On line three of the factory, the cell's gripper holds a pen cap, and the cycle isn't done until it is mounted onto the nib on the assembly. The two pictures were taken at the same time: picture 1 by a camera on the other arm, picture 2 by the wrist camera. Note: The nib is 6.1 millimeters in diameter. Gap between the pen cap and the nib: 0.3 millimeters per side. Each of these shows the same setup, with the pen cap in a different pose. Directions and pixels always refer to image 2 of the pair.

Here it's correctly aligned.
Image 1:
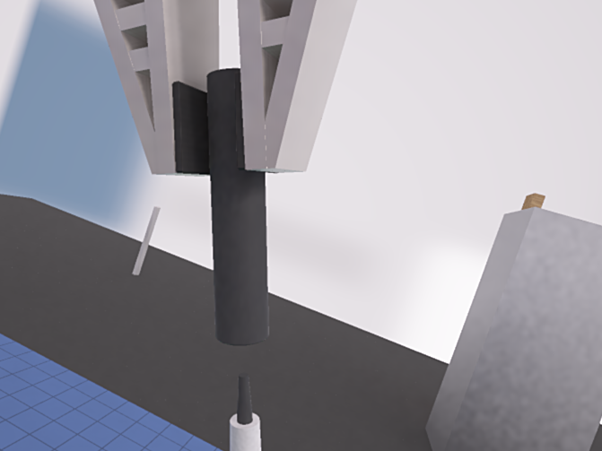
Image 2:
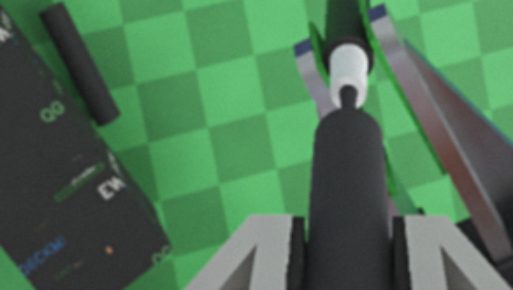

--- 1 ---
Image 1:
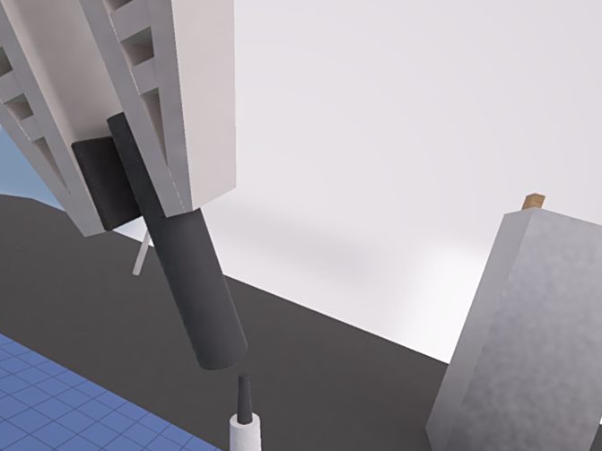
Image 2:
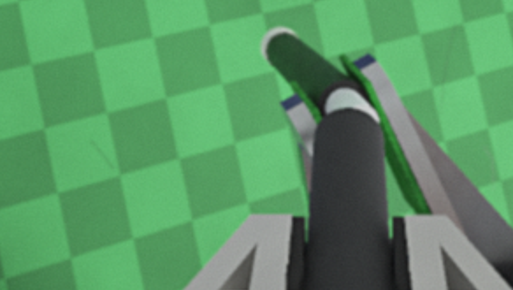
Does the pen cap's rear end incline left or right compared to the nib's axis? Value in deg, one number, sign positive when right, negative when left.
-11

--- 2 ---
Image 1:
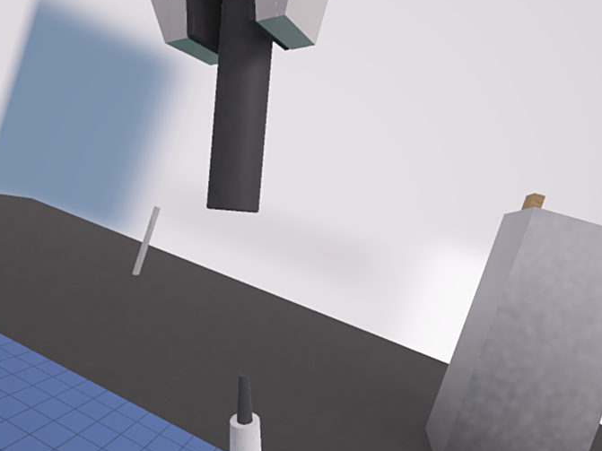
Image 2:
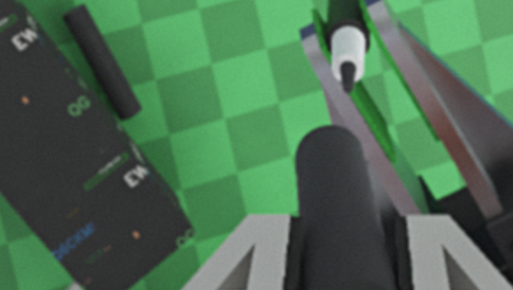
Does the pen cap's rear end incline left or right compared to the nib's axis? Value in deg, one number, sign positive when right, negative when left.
4
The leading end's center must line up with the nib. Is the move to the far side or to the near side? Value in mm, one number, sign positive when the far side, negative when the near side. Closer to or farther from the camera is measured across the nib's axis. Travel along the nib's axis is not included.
2.2

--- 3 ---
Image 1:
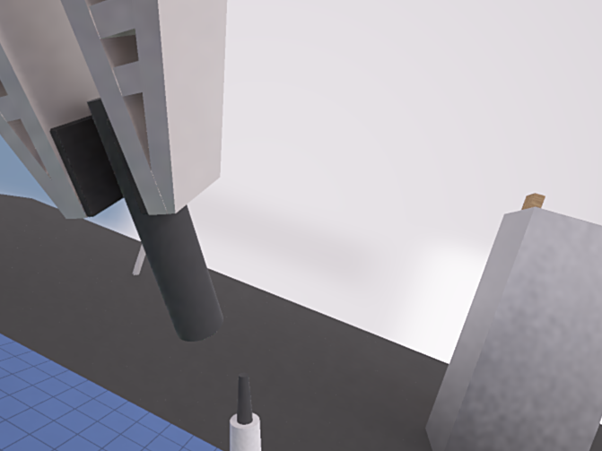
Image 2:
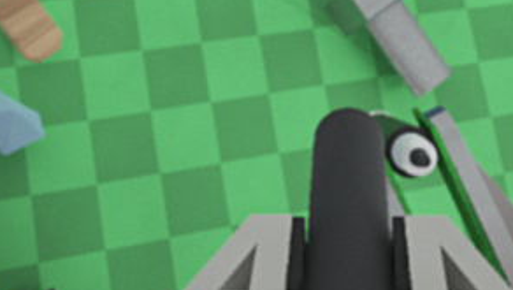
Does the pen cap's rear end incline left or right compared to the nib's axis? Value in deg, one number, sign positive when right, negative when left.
-2
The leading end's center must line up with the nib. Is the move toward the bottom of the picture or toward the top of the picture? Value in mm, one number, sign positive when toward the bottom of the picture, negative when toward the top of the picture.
3.6

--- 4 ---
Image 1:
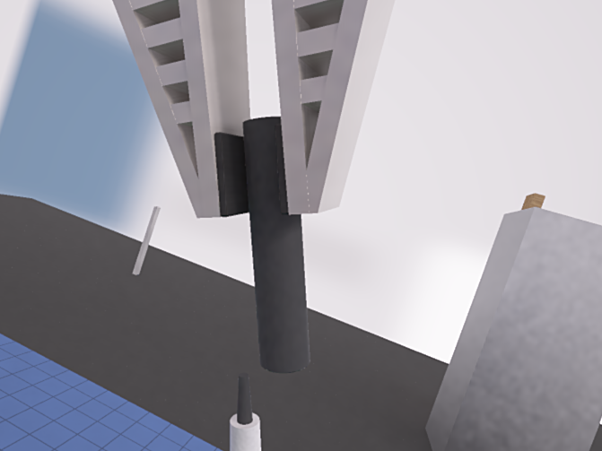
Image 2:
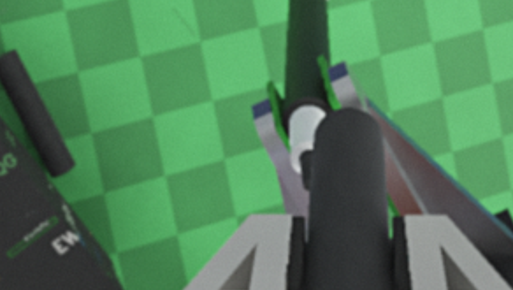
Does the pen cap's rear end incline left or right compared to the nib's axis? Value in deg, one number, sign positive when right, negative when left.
-2
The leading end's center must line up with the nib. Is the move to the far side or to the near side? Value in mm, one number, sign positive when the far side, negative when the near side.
6.8

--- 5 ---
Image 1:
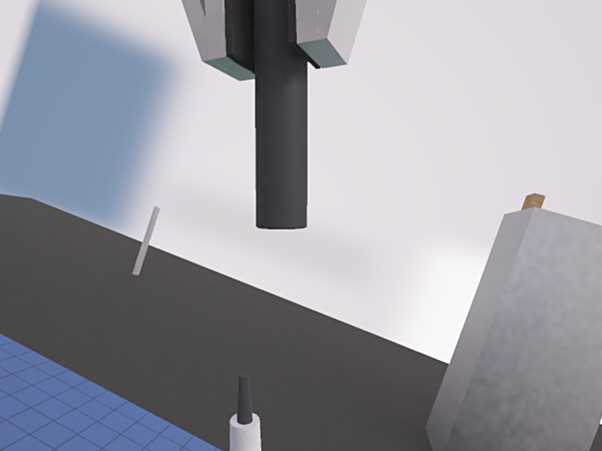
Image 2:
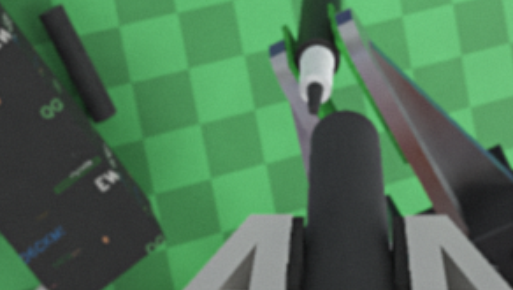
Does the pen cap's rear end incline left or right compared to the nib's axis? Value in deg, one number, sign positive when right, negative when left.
1
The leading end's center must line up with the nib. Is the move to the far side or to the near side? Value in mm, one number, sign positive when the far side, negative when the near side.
7.3
